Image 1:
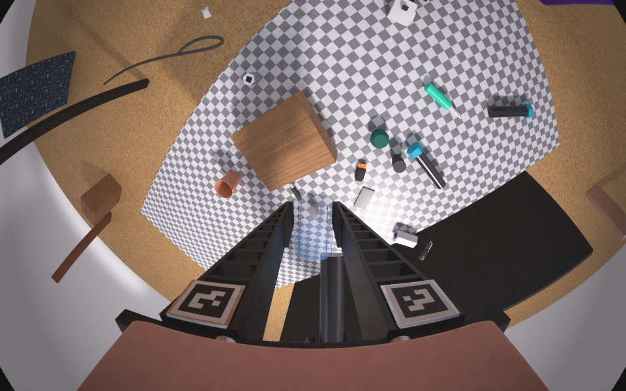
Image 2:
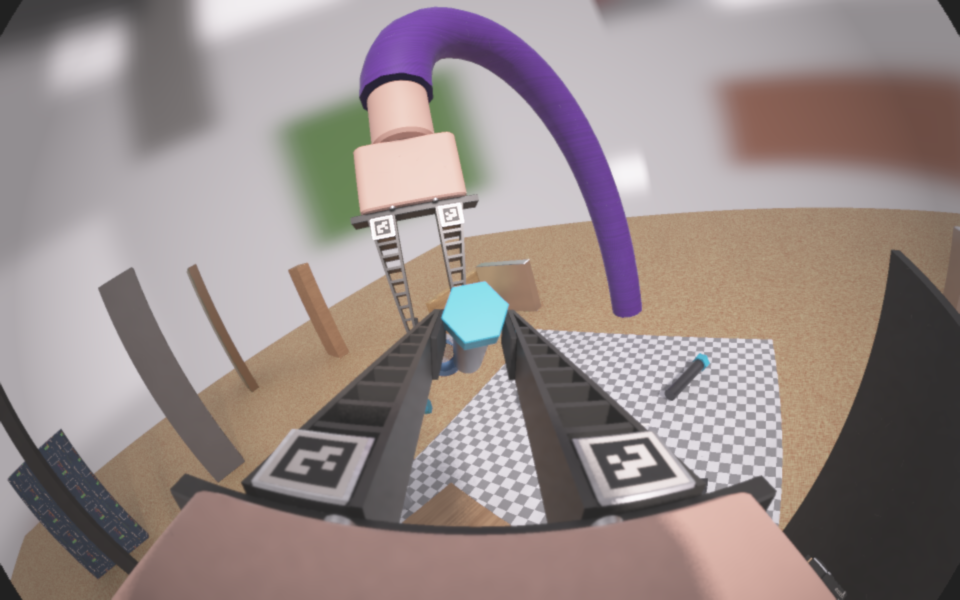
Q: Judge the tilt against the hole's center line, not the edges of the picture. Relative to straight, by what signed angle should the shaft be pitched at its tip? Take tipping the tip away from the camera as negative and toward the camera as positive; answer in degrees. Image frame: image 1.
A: +22°

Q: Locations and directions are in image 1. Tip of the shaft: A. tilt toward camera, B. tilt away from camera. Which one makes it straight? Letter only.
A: A

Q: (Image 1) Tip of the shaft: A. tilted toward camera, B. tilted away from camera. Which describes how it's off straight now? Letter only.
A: B

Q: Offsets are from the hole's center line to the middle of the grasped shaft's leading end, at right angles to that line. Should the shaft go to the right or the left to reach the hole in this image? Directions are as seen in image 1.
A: The left

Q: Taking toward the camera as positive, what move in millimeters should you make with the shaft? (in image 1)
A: 5.0 mm

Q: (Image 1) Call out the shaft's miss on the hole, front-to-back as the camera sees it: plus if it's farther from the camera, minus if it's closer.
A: +5.0 mm
